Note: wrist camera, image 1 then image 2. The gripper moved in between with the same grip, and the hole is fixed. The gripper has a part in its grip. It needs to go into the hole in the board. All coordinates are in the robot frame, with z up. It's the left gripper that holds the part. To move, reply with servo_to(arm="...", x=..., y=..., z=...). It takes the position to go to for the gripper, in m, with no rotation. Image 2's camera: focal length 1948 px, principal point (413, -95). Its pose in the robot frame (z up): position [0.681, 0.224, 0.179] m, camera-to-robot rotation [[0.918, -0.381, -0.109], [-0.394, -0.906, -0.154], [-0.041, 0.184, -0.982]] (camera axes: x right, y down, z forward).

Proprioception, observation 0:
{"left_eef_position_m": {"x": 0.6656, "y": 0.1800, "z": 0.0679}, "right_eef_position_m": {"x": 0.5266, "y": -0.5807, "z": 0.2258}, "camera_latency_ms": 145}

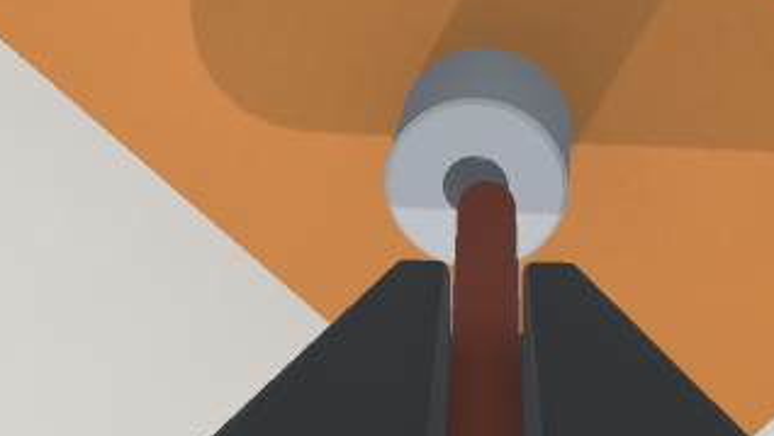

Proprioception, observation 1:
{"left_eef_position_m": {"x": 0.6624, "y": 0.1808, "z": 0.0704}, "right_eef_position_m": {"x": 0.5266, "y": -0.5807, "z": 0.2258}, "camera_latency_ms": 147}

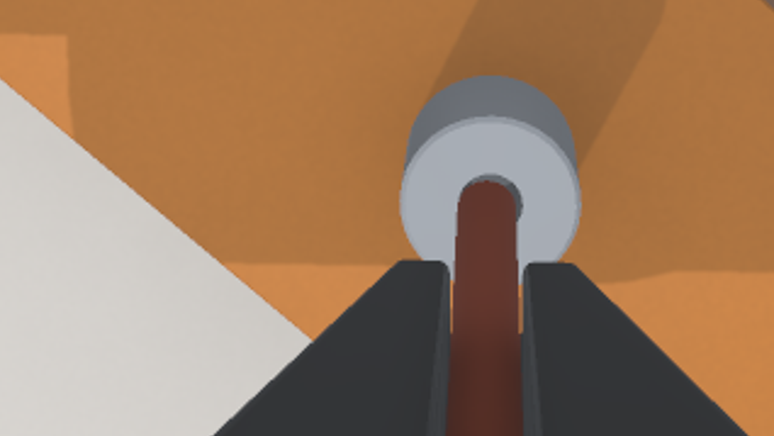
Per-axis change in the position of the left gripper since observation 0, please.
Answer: {"x": -0.0032, "y": 0.0008, "z": 0.0025}
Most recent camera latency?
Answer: 147 ms
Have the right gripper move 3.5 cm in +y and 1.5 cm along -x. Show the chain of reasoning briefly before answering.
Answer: Now at {"x": 0.5266, "y": -0.5807, "z": 0.2258}
Move by {"x": -0.0150, "y": 0.0350, "z": 0.0000}
x: 0.5266 - 0.0150 = 0.5116
y: -0.5807 + 0.0350 = -0.5457
z: 0.2258 + 0.0000 = 0.2258
Answer: servo_to(arm="right", x=0.5116, y=-0.5457, z=0.2258)
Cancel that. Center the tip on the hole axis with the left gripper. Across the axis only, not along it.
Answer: servo_to(arm="left", x=0.6611, y=0.1770, z=0.0704)
